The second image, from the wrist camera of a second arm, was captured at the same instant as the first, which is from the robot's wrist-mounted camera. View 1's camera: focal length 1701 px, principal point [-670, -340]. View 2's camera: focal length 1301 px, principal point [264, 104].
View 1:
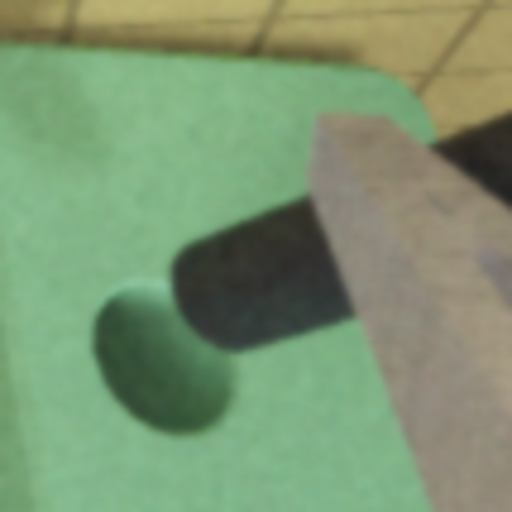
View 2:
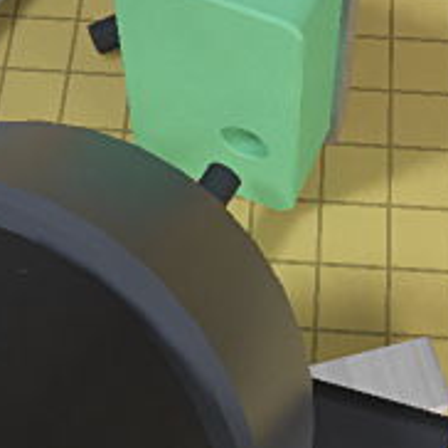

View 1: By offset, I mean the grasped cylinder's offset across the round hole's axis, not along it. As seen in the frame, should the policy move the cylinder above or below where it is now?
Below
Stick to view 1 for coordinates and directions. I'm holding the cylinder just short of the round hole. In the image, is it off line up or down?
up
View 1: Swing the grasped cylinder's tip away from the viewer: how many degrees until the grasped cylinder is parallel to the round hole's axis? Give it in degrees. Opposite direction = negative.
6
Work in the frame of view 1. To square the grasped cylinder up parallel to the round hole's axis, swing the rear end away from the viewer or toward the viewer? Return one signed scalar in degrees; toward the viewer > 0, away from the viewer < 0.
6
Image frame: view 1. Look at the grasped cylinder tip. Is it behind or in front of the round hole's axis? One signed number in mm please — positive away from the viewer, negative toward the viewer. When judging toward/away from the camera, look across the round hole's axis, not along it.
2
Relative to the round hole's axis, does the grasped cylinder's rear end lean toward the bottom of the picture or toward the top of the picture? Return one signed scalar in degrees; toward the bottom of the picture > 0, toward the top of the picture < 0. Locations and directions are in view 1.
3
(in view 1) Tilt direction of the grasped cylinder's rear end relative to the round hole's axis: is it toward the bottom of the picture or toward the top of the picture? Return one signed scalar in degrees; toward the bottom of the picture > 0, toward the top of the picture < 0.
3
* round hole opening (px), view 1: [164, 356]
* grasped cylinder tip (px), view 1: [220, 295]
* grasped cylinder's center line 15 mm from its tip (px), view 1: [371, 241]
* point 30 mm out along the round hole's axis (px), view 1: [421, 250]
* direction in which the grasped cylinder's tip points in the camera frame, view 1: [-0.19, 0.53, 0.83]
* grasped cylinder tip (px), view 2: [225, 174]
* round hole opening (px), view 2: [244, 143]
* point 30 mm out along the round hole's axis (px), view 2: [181, 268]
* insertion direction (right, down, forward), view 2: [0.39, -0.77, 0.50]
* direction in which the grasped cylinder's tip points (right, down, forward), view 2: [0.49, -0.73, 0.48]
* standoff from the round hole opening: 7 mm
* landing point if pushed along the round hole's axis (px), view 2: [238, 148]
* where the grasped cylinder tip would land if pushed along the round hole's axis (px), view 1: [173, 316]
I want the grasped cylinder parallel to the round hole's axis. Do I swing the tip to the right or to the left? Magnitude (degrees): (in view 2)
6° left
